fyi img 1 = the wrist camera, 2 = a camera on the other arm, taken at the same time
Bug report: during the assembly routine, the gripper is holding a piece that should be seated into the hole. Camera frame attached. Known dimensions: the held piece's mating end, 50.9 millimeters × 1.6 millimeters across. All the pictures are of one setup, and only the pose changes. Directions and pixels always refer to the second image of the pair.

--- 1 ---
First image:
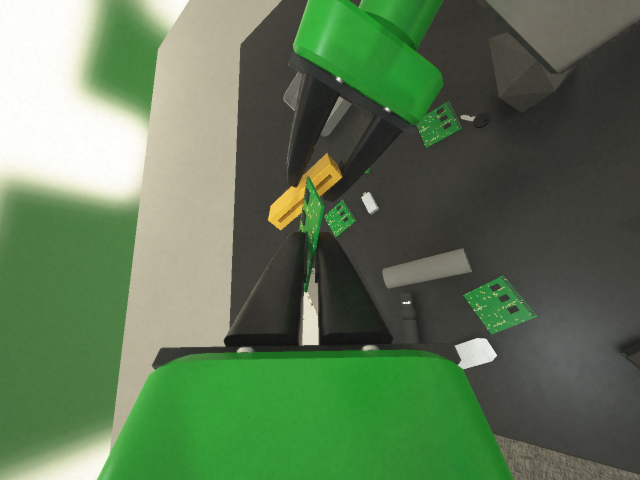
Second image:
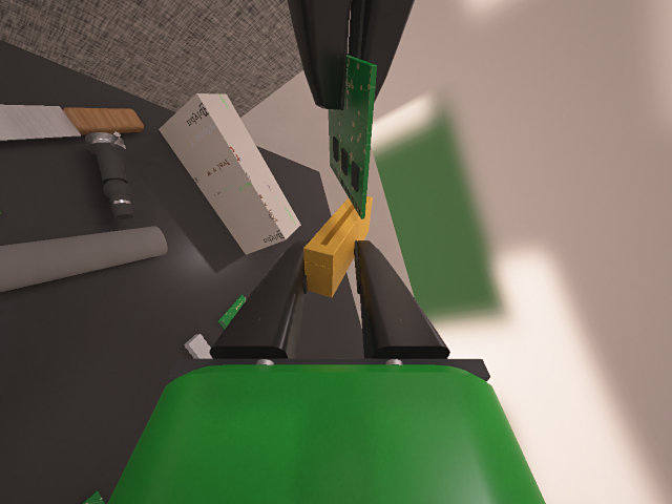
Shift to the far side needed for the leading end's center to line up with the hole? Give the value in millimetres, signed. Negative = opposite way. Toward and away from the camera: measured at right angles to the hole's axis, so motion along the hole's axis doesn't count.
-3.4
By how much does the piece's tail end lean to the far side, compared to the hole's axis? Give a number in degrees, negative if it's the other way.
-8.0
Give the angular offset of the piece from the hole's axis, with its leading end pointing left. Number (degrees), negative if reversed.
-2.2
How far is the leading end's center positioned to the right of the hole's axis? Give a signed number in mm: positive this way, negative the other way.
-0.6
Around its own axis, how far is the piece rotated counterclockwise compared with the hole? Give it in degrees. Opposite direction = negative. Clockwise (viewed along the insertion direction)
36.6
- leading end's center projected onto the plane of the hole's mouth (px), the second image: (343, 214)

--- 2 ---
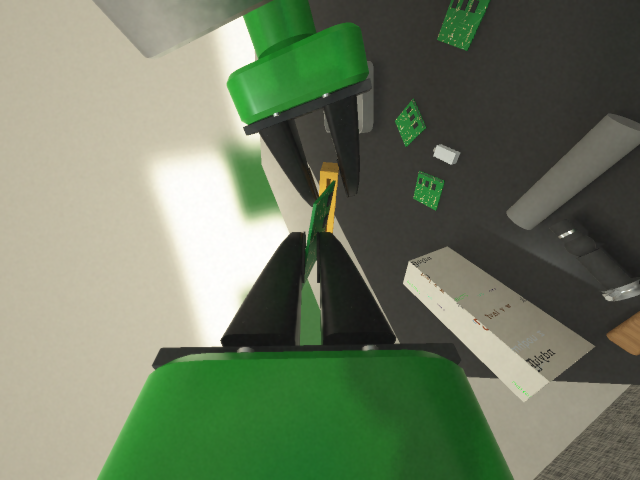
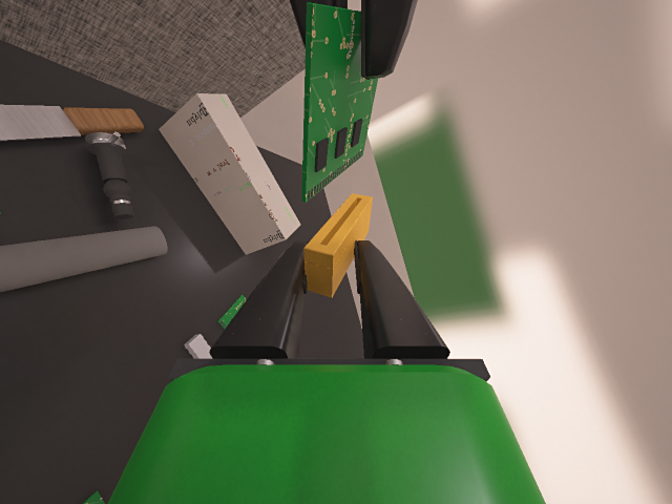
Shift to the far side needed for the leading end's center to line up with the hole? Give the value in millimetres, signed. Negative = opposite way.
6.2
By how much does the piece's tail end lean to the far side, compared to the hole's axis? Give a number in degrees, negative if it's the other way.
-8.7
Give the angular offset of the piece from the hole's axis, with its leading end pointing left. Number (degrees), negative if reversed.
5.4
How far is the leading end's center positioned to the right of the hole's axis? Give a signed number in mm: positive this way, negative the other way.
-4.1
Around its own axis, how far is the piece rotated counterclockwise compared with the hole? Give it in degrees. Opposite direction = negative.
-6.1
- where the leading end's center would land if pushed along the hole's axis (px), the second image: (335, 223)

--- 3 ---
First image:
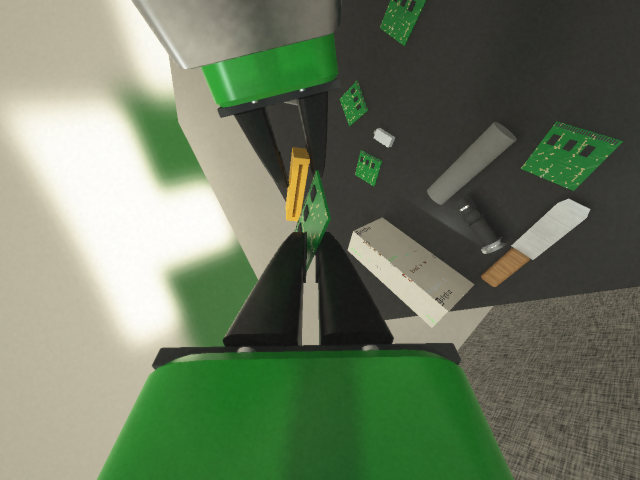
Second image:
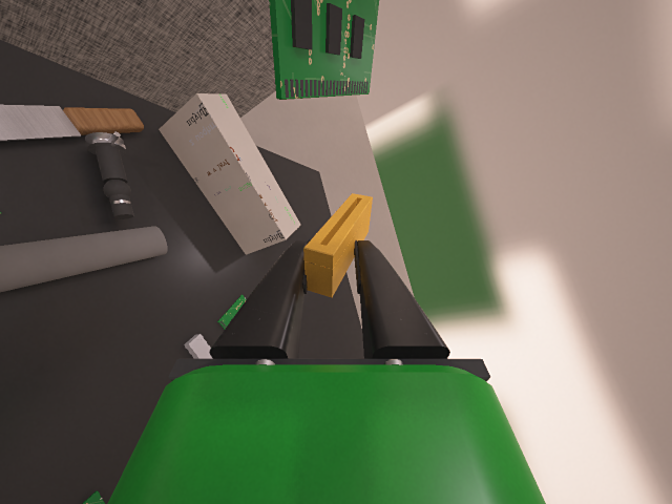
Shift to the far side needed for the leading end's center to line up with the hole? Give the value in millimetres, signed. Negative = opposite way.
19.1
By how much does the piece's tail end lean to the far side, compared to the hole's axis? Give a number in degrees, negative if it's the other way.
0.2
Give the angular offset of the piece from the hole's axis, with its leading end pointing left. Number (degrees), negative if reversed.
1.2
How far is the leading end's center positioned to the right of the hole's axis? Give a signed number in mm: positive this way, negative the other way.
-5.9
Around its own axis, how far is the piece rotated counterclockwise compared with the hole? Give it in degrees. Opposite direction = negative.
-8.6
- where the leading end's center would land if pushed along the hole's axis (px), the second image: (330, 237)
